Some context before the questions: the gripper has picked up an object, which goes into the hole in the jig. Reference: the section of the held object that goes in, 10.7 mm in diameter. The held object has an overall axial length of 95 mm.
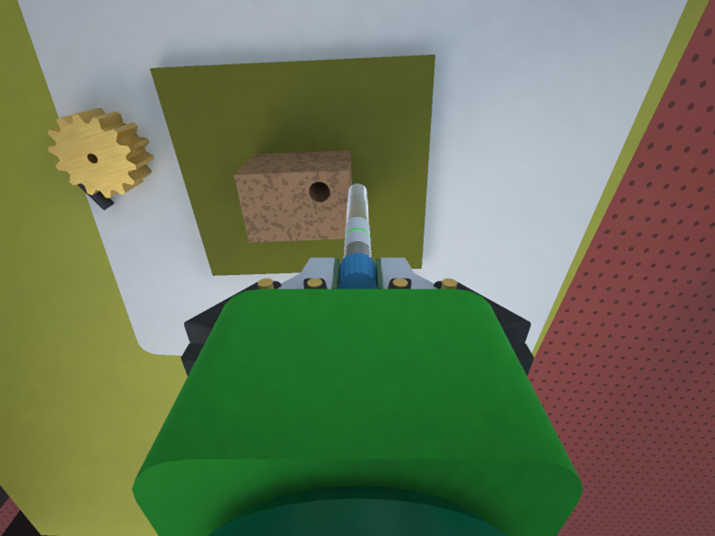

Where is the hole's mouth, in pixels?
(319, 192)
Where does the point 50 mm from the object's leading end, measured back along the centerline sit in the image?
(357, 231)
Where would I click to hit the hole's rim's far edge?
(318, 202)
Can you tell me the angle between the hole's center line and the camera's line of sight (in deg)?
20°
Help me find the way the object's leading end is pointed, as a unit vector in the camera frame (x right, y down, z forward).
[0.00, -0.53, 0.85]
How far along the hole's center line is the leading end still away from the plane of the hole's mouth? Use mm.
2 mm
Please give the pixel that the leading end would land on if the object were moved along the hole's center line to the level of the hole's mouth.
(357, 191)
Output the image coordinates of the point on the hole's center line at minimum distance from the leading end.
(319, 193)
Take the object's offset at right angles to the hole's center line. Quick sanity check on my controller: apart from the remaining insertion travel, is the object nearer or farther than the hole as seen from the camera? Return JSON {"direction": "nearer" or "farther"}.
{"direction": "nearer"}
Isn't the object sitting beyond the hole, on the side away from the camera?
No
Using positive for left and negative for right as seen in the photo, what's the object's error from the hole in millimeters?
-21 mm
